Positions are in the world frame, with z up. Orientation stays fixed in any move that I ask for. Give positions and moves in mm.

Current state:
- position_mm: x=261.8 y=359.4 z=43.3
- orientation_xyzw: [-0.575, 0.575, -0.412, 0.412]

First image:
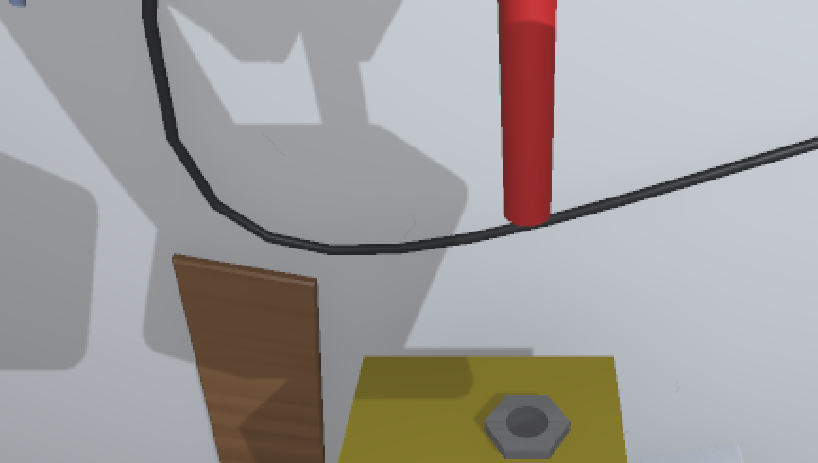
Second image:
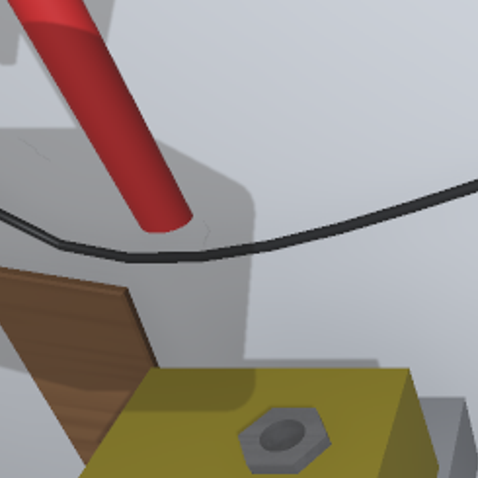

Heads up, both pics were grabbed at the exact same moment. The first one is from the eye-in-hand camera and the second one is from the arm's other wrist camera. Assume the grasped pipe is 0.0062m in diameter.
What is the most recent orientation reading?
[-0.575, 0.575, -0.412, 0.412]
